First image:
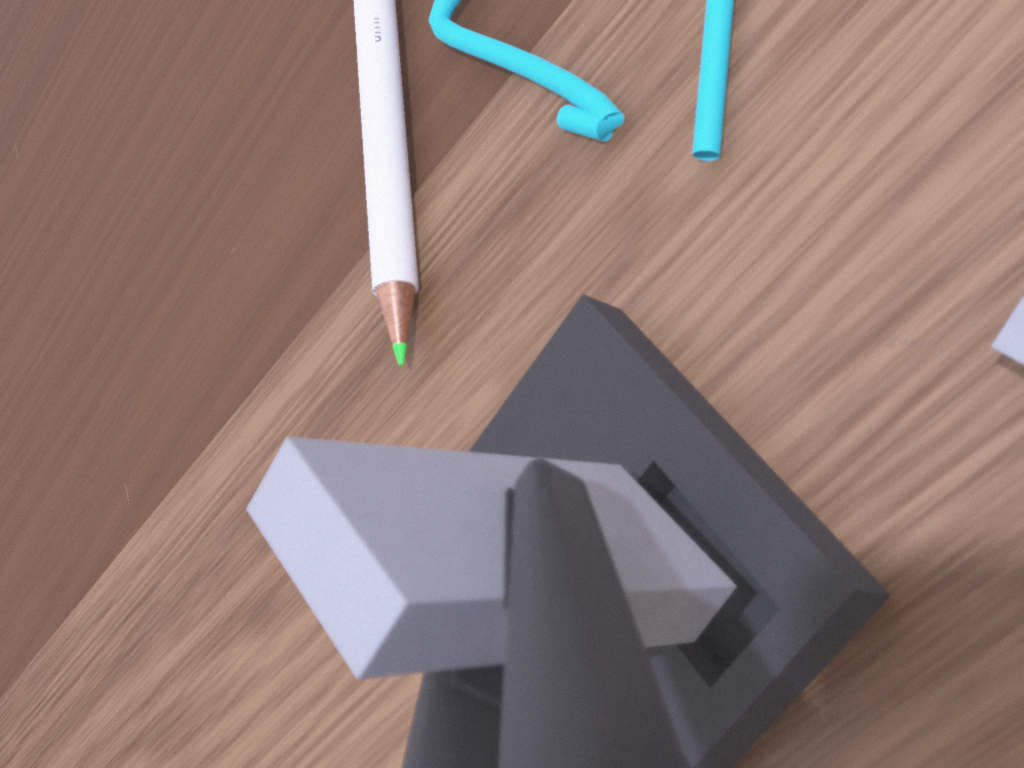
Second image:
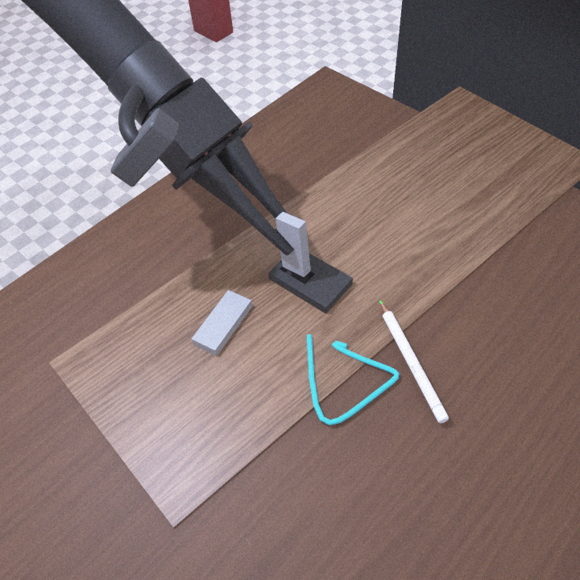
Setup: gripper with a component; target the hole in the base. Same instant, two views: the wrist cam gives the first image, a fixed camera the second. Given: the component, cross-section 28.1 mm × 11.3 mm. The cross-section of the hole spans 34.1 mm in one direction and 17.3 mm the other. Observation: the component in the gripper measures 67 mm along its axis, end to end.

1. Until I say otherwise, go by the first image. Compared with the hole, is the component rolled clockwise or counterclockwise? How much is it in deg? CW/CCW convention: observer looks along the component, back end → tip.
Counterclockwise, 2°

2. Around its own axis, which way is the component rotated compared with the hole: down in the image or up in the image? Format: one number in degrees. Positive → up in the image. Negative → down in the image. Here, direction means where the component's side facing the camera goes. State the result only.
2

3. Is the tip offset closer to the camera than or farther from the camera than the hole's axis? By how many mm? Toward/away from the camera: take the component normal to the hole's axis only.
Closer, 0.2 mm

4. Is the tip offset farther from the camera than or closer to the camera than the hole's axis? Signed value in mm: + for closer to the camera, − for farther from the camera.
0.2

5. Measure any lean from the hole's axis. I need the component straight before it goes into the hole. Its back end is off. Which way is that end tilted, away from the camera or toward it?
Toward the camera.

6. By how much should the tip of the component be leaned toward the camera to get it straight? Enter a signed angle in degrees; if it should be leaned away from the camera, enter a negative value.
3°

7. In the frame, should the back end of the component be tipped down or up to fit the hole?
up

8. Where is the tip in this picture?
x=656, y=550

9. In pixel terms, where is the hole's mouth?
x=680, y=569

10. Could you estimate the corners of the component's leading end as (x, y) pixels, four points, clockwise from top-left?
x=620, y=464, x=737, y=586, x=694, y=641, x=583, y=518

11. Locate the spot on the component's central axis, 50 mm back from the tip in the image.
x=428, y=551

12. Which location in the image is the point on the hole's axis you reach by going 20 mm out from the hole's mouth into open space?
x=602, y=557

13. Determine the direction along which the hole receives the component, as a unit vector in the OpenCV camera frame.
[0.68, 0.20, 0.70]

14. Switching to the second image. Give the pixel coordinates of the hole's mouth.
x=297, y=271

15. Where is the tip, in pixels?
x=296, y=268

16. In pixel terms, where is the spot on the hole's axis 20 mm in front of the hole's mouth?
x=296, y=259

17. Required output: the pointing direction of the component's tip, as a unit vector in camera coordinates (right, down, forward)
[0.09, 0.67, 0.73]

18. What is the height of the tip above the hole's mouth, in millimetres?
7.4 mm

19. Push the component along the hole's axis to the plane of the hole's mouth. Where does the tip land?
x=296, y=273

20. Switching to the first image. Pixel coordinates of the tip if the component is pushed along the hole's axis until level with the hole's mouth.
x=683, y=555

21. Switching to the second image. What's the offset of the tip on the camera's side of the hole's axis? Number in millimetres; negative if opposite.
2.3

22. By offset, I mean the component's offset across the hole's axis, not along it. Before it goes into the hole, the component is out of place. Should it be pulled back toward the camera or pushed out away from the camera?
Pushed out
